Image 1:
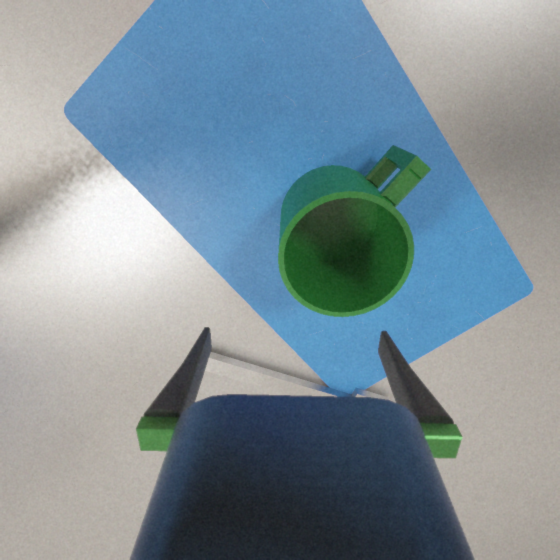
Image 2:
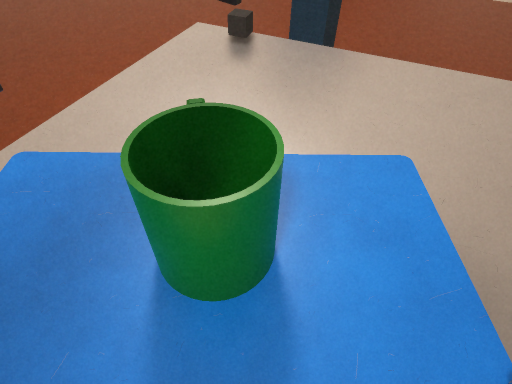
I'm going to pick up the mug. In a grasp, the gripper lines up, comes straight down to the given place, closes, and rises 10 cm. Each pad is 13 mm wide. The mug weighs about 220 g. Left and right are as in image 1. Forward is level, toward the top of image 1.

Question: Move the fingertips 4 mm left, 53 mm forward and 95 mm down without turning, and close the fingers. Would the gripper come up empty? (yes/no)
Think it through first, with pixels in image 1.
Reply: Open fingertips: (226, 177) and (348, 179)
Their height above the table: 58 mm
Way in: a finger hits the mug at (360, 192).
Answer: yes
